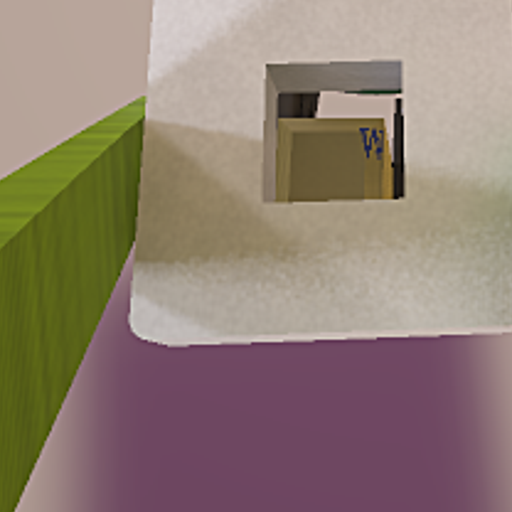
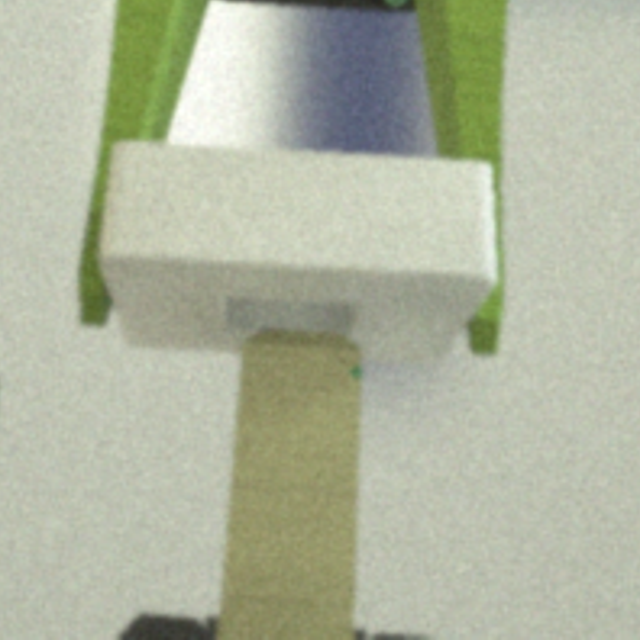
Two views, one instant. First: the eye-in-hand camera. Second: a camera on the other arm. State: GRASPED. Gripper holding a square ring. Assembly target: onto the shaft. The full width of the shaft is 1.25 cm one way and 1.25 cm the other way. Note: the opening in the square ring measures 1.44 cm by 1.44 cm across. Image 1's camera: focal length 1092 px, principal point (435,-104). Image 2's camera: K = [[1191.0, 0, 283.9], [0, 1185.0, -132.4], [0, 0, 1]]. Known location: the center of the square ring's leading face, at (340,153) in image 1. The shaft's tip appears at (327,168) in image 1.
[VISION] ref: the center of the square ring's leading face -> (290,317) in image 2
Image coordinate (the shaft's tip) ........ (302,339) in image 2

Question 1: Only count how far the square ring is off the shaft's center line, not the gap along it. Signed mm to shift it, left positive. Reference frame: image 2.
-1.6 mm
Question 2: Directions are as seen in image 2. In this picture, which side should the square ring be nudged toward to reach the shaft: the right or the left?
It should be nudged toward the right.
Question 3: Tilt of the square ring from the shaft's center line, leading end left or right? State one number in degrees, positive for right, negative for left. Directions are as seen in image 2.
+1
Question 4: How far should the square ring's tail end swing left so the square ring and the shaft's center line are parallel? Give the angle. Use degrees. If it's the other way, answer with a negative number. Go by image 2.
-1
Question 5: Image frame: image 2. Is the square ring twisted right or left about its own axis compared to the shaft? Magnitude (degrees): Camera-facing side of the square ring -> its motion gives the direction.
Right, 2°
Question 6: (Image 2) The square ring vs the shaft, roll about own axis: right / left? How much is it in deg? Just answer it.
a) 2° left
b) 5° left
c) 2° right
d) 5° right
c
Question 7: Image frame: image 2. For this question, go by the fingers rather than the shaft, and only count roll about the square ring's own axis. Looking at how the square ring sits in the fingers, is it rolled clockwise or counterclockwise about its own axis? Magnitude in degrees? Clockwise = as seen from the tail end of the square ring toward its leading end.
Counterclockwise, 2°
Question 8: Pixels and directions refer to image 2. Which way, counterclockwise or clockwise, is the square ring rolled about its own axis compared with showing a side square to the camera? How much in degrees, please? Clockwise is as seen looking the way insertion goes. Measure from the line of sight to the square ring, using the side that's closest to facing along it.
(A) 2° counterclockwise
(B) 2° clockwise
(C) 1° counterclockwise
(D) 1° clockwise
A
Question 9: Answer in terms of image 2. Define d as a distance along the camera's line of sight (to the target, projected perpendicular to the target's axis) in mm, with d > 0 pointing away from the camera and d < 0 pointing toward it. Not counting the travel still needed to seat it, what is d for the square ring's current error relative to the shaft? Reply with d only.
-1.3
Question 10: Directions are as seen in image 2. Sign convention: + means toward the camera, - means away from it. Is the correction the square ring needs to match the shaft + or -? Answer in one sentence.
The correction is -.
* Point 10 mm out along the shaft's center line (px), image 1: (319,149)
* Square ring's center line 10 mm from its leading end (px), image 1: (334,133)
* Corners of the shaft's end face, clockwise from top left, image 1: (292,131), (365,131), (363,206), (288,206)
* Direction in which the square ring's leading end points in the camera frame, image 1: [-0.02, 0.42, 0.91]
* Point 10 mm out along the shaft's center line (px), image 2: (308,248)
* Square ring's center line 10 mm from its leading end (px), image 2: (293,226)
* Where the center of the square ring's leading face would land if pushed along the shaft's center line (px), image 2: (288,336)
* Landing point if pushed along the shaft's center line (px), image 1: (341,157)
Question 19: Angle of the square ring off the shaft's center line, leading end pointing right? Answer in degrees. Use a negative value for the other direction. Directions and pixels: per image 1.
-1
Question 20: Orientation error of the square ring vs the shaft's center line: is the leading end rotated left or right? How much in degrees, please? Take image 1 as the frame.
Left, 1°
